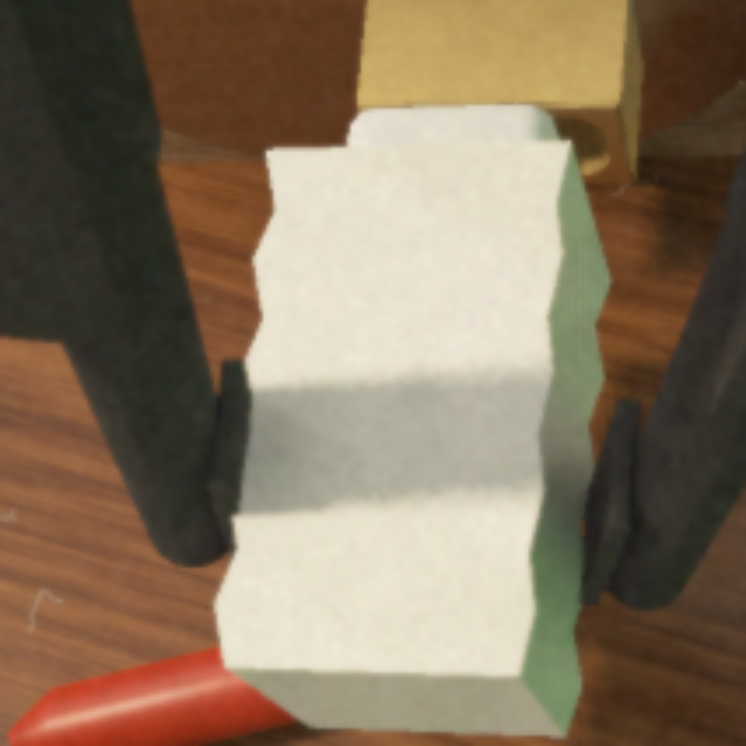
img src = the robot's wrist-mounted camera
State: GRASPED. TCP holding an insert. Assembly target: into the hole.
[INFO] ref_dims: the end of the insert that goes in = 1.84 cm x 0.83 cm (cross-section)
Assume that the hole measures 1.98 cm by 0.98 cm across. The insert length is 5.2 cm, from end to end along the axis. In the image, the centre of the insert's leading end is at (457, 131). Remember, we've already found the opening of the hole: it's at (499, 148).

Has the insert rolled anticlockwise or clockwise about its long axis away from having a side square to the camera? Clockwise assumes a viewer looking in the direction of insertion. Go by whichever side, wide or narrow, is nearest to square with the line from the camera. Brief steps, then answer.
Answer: Across its leading end, its midline runs from (361, 134) to (554, 128)
Square to the camera, that would run from (358, 120) to (555, 143)
So it's rolled about 16° anticlockwise
=> Anticlockwise
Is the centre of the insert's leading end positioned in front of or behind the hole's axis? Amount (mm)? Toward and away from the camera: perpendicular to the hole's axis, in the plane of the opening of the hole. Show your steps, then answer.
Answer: Leading end at (457, 131), hole at (499, 148)
Gap along the axis ≈ 1.2 mm
Pushed straight in, it lands at (458, 119)
Its miss has a component of 24.0 px toward the viewer
Scale that way ≈ 6.02 px/mm
Offset = 24.0 / 6.02 = 4.0 mm
=> In front, 4.0 mm
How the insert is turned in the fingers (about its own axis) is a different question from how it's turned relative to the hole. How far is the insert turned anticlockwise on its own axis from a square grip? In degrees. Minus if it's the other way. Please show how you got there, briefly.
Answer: Across its leading end, its midline runs from (361, 134) to (554, 128)
Square in the fingers, that would run from (358, 120) to (555, 143)
So it's rolled about 15° anticlockwise
=> 15
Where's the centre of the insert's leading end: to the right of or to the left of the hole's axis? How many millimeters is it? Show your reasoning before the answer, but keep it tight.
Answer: Leading end at (457, 131), hole at (499, 148)
Gap along the axis ≈ 1.2 mm
Pushed straight in, it lands at (458, 119)
Its miss has a component of 43.6 px to the left
Scale that way ≈ 11.17 px/mm
Offset = 43.6 / 11.17 = 3.9 mm
=> Left, 3.9 mm
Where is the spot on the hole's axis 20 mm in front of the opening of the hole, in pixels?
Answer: (481, 354)
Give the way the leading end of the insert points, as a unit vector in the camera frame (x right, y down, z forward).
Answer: [0.07, -0.98, 0.18]
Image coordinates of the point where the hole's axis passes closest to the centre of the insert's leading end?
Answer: (498, 160)
